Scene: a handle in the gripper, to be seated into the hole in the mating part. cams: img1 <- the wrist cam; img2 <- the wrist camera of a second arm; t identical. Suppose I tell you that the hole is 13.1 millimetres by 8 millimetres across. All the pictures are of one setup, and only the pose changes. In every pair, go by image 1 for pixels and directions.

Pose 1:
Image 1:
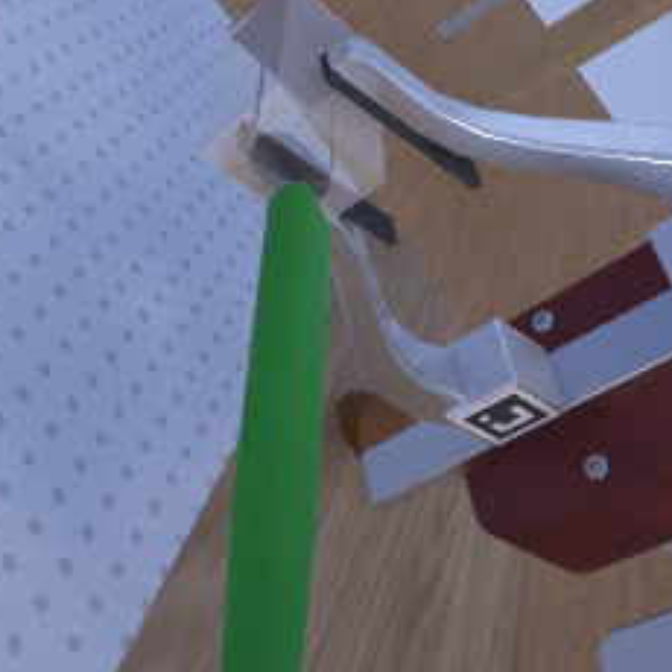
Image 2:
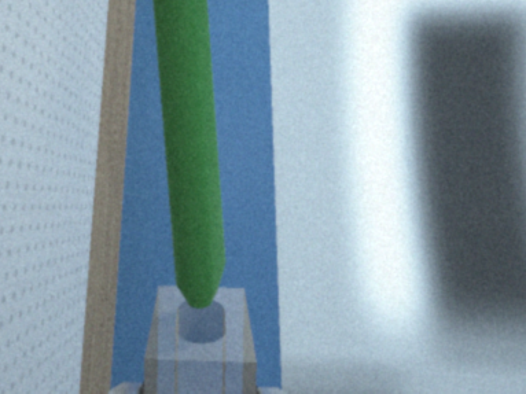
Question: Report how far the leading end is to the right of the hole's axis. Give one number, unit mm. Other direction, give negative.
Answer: 2

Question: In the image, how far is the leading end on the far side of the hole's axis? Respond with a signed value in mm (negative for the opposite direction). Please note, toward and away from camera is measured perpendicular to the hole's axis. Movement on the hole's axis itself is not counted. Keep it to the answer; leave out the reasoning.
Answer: 1

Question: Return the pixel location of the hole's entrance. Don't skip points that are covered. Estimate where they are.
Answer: [289, 167]

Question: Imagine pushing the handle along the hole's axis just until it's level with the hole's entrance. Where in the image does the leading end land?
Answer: [303, 176]

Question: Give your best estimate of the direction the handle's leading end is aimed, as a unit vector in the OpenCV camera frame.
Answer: [0.16, -0.65, 0.74]

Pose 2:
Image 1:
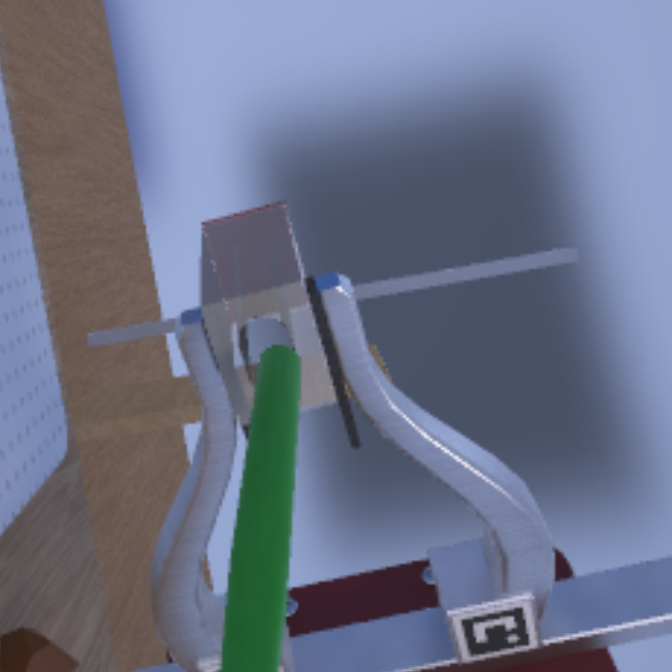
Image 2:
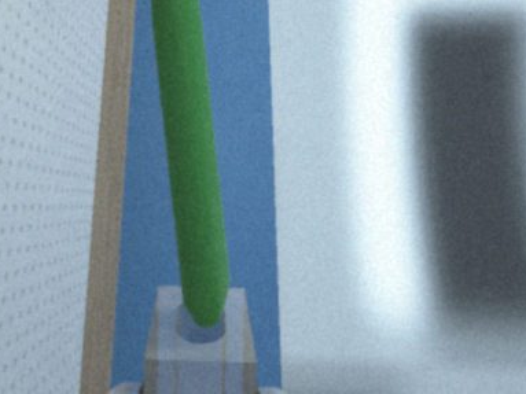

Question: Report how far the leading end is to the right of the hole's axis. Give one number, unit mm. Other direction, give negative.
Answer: 2

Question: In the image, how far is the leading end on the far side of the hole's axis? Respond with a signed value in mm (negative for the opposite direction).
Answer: 1

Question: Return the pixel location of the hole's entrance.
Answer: [268, 355]

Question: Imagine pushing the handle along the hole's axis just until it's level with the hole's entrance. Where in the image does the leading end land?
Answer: [280, 361]

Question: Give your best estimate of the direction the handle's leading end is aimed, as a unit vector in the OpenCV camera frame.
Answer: [0.16, -0.31, 0.94]

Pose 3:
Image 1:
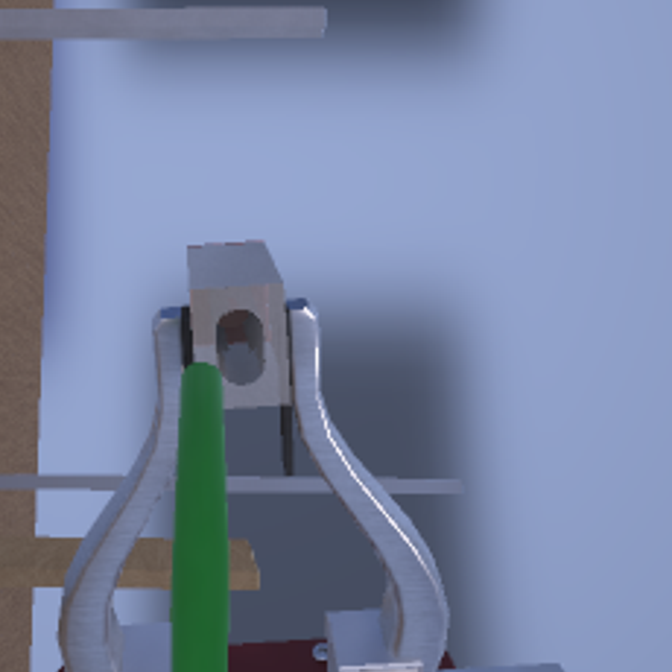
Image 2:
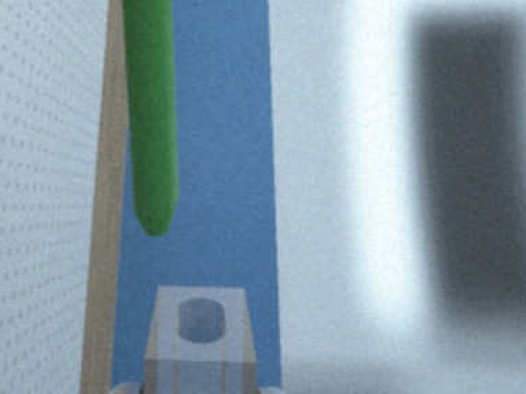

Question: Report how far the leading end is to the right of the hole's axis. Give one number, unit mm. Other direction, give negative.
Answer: -7

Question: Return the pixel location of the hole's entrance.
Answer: [240, 347]

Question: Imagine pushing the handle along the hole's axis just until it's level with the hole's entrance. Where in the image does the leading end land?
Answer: [198, 353]

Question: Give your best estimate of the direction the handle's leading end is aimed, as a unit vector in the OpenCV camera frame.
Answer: [0.04, -0.26, 0.96]

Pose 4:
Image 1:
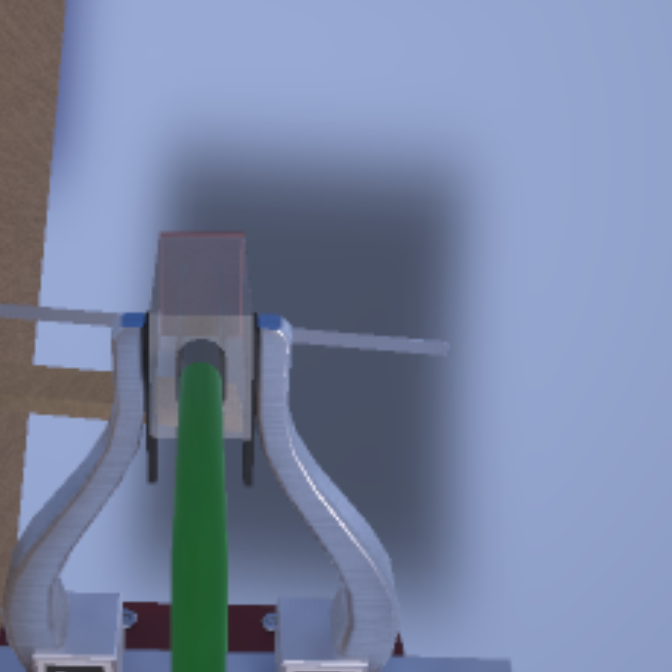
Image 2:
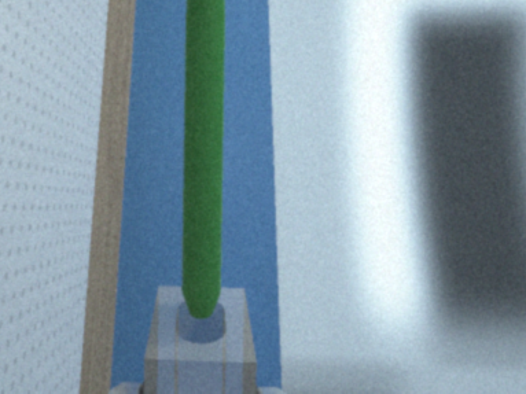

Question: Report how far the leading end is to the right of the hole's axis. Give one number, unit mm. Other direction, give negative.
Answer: 0

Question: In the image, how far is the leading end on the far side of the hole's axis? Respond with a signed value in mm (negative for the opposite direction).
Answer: 0

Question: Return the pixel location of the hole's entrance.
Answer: [200, 377]

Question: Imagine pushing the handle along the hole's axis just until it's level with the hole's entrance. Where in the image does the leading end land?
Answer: [200, 377]

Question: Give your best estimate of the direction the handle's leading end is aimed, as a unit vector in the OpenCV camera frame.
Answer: [0.04, -0.26, 0.96]

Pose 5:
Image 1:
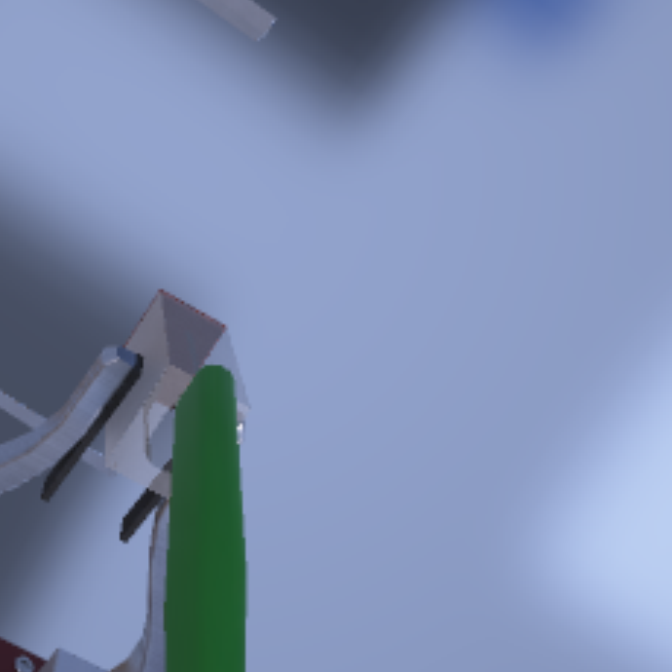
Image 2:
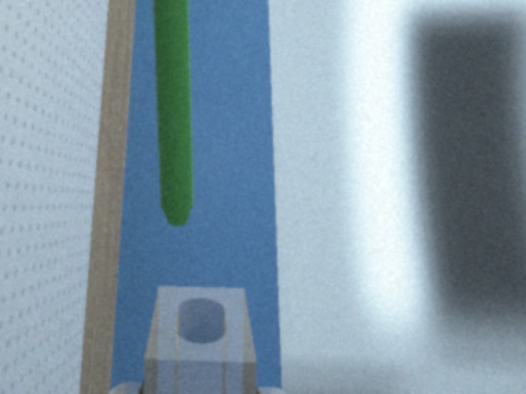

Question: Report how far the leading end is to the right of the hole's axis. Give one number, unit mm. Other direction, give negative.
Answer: 6

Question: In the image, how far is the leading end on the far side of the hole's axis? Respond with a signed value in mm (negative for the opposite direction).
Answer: -14

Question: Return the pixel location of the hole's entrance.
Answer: [177, 437]

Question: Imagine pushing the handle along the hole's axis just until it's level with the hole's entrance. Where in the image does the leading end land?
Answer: [198, 354]

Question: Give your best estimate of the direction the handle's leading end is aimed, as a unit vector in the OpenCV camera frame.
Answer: [0.04, -0.26, 0.96]
